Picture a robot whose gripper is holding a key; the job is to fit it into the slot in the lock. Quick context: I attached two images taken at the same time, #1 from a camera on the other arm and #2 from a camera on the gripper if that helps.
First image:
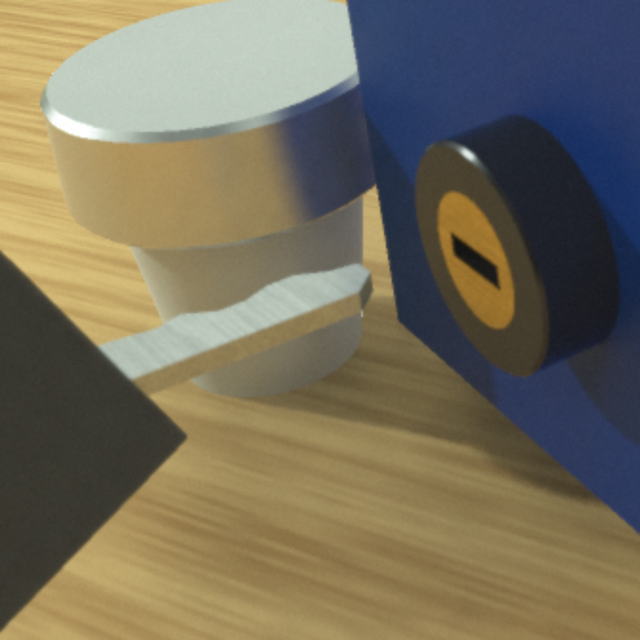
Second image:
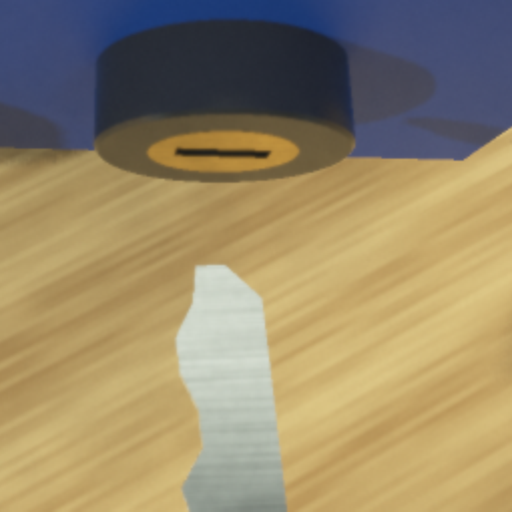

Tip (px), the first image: [365, 277]
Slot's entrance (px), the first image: [475, 260]
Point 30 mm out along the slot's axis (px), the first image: [193, 376]
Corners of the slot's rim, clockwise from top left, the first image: [450, 231], [497, 265], [501, 290], [454, 255]
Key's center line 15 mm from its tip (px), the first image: [224, 330]
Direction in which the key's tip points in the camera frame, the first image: [0.82, -0.26, 0.50]
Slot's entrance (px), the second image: [222, 152]
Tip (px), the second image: [209, 267]
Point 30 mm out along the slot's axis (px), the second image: [233, 504]
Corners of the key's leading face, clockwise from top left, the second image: [195, 266], [224, 264], [222, 269], [194, 271]
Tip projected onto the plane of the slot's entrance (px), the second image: [206, 146]
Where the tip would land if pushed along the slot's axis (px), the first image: [464, 237]
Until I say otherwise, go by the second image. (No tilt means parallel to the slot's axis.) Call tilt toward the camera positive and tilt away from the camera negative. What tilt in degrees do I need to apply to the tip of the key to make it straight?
+3°
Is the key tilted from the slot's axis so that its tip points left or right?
Left
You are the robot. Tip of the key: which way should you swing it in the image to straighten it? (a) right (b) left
a
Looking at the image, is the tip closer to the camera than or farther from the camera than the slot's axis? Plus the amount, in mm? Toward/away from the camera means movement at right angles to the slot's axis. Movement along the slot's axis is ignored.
2.1 mm closer
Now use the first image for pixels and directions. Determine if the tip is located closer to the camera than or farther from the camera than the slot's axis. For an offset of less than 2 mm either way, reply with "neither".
neither
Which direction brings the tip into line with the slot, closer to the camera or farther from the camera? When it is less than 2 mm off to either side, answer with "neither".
neither
